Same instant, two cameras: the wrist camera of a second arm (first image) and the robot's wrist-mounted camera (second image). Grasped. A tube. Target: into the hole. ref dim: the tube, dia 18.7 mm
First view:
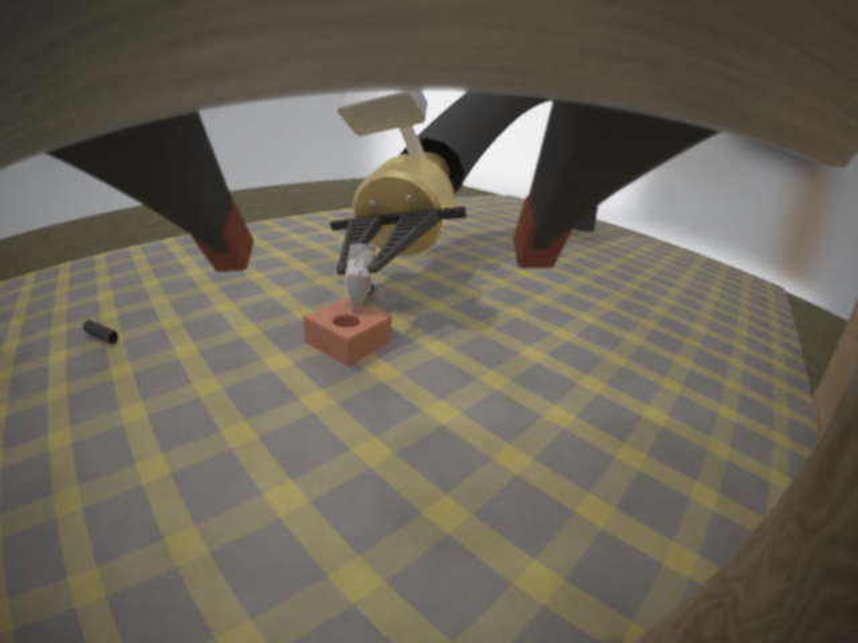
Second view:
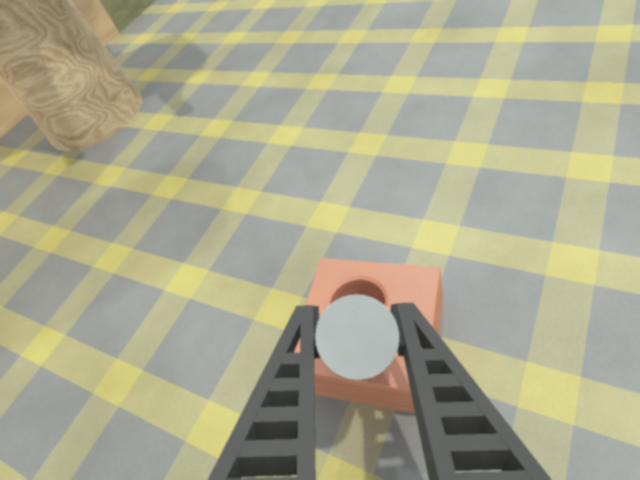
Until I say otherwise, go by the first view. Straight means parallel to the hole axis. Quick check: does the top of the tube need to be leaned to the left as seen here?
Yes.
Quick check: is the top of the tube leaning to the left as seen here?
No.
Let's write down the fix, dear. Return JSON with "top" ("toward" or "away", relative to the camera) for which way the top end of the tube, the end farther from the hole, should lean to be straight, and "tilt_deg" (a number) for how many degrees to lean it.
{"top": "toward", "tilt_deg": 30.4}
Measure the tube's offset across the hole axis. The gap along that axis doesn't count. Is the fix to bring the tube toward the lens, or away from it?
Toward the lens, 10 mm.
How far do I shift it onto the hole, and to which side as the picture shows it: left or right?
5 mm to the left
